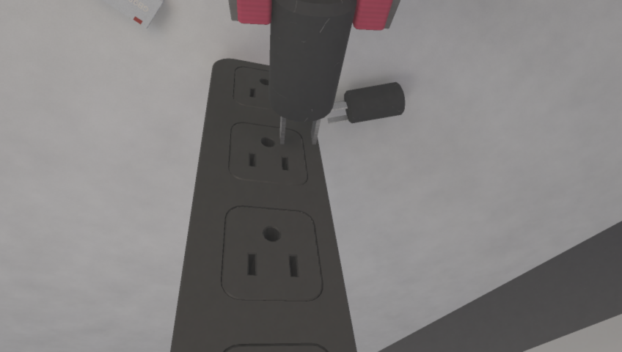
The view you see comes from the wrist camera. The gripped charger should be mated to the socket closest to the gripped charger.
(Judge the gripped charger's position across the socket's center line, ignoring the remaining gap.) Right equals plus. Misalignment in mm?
8.3 mm
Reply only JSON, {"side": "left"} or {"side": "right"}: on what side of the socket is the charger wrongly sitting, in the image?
{"side": "right"}
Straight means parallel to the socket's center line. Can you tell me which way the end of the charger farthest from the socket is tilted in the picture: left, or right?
Left
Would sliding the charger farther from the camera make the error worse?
Yes
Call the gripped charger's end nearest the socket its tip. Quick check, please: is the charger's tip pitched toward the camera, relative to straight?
No
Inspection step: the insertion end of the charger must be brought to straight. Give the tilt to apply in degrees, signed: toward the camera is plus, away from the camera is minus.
11°
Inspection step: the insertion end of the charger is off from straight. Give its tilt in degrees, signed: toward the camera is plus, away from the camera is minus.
-11°
